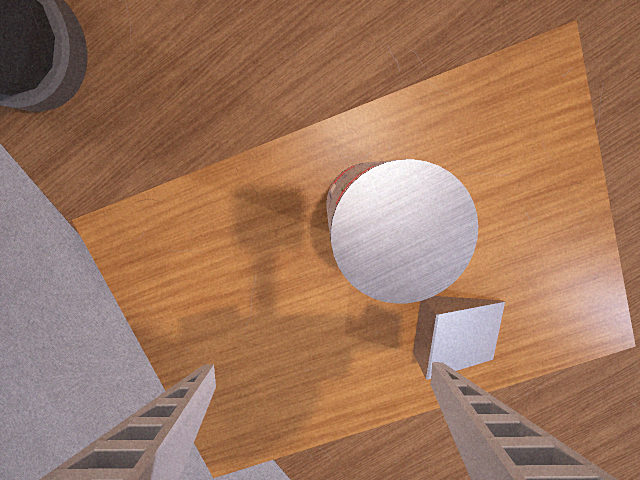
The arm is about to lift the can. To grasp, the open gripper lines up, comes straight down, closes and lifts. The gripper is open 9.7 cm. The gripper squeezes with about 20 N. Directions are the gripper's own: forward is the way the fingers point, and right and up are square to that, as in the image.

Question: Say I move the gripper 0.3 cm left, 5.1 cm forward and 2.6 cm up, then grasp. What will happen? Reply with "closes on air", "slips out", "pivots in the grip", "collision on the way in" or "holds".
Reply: collision on the way in

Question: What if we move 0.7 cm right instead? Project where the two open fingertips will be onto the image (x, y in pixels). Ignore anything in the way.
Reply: (230, 375) and (447, 373)

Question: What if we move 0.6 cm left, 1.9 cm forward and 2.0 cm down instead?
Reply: (218, 386) and (405, 384)
